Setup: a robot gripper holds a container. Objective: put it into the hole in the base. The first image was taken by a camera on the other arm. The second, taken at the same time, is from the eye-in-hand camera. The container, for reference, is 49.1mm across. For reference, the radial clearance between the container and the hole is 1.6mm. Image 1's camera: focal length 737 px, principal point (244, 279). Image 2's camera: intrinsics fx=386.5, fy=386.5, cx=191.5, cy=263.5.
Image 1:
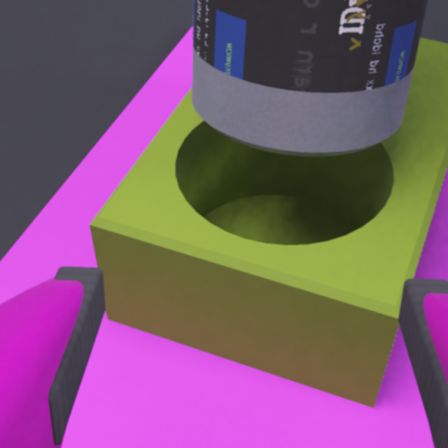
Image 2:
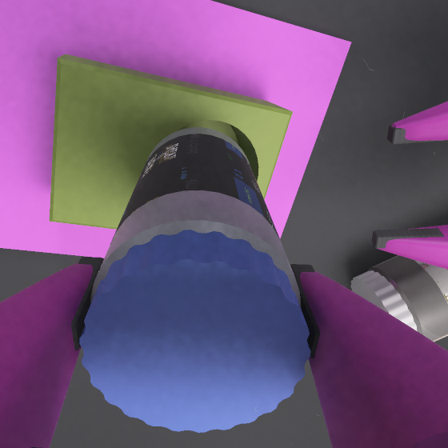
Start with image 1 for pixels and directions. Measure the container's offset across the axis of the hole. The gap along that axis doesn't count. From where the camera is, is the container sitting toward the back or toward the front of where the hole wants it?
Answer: back
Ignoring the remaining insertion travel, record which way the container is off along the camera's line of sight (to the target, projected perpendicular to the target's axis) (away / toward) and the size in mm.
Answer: Away, 6.9 mm
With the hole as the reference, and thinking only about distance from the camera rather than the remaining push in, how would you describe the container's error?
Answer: Further from the camera than the target
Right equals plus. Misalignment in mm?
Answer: 1.7 mm
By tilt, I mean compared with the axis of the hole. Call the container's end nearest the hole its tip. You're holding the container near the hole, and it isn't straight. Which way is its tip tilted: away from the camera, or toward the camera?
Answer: toward
